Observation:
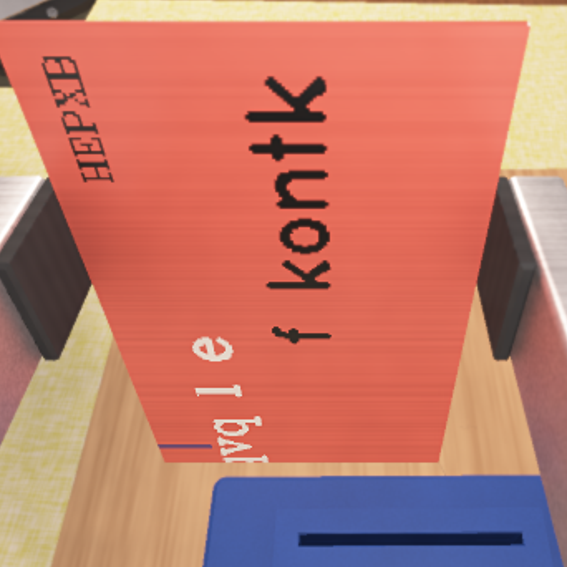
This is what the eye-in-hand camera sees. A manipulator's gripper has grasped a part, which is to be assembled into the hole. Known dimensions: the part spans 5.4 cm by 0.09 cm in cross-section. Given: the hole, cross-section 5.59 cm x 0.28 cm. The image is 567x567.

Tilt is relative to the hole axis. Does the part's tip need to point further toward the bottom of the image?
No
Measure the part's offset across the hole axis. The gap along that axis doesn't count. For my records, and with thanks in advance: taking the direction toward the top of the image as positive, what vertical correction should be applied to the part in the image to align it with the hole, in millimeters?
-4.0 mm
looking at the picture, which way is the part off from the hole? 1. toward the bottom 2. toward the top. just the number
2
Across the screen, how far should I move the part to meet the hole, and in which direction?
24.4 mm to the right
